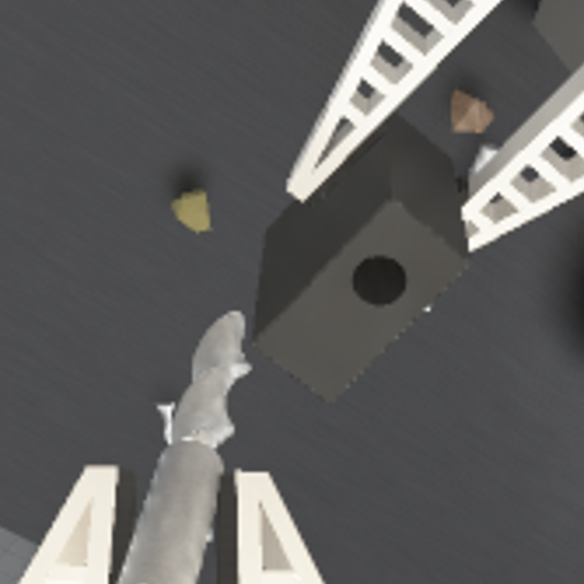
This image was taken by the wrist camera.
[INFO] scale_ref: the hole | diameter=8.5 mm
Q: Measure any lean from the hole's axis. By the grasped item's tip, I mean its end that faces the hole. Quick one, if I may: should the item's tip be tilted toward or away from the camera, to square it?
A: Toward
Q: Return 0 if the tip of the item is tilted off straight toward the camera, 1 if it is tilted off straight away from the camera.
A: 1
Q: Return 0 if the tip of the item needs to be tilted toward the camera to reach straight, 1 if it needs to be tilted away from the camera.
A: 0
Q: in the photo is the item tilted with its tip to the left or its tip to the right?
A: right
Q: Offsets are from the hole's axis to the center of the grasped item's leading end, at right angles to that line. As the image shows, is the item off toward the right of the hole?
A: No
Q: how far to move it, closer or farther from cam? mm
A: farther, 2 mm
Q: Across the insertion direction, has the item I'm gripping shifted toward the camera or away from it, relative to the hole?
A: It has shifted toward the camera.
